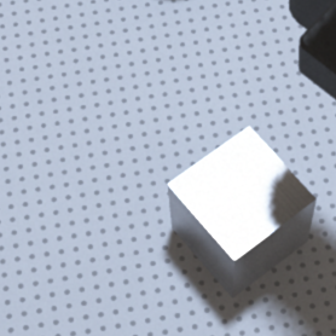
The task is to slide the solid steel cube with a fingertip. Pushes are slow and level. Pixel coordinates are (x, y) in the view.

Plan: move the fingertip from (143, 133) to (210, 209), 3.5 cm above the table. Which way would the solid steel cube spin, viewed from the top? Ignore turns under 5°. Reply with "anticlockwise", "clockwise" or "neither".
anticlockwise
